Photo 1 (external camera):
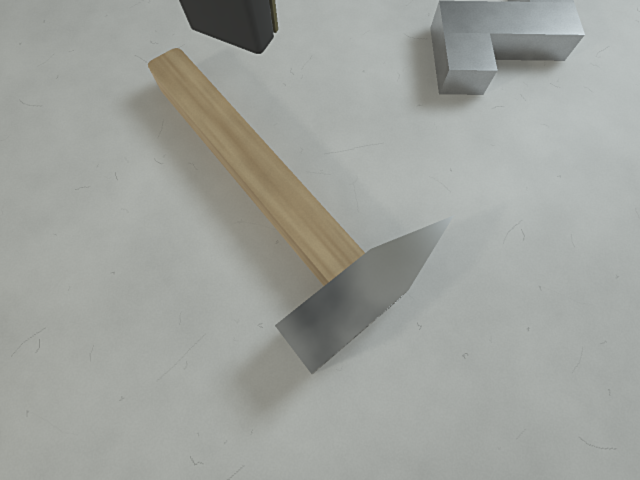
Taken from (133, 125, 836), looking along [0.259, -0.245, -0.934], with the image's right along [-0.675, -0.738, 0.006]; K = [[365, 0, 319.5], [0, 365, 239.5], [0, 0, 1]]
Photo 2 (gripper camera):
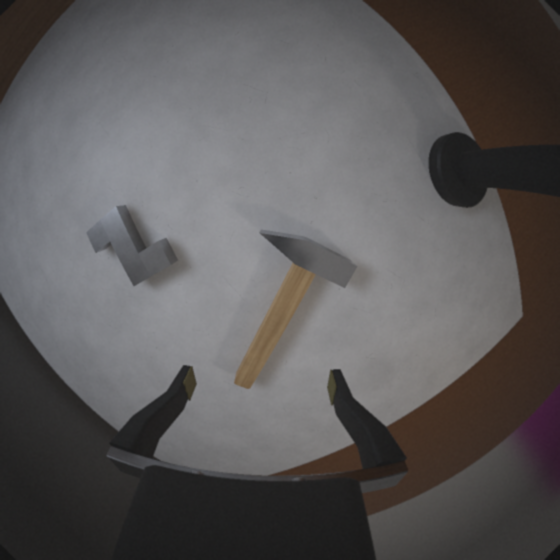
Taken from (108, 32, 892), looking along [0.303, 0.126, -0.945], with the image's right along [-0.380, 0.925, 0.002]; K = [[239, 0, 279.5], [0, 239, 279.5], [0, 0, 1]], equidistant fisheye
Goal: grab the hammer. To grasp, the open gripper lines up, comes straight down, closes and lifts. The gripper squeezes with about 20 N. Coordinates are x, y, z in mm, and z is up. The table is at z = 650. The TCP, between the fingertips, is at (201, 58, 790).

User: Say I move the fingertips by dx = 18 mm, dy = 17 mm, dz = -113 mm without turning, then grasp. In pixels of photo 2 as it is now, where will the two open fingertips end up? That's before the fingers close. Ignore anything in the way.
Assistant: (239, 319) and (315, 320)

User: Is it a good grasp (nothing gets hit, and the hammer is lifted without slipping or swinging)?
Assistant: No.

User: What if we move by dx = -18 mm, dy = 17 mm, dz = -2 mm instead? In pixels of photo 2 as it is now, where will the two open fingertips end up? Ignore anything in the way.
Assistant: (229, 362) and (367, 360)

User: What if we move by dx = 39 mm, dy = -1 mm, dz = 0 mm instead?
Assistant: (184, 410) and (298, 417)

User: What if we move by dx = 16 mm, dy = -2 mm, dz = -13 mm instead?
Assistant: (193, 377) and (311, 381)

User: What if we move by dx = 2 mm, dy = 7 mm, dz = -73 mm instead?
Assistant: (228, 322) and (320, 323)

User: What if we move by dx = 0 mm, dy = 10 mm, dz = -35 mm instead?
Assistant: (222, 348) and (332, 349)

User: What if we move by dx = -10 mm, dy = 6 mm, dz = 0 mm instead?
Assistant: (208, 367) and (346, 368)

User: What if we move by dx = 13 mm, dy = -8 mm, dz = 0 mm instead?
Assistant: (179, 383) and (306, 390)

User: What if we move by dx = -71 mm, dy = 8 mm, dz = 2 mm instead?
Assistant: (243, 273) and (406, 275)
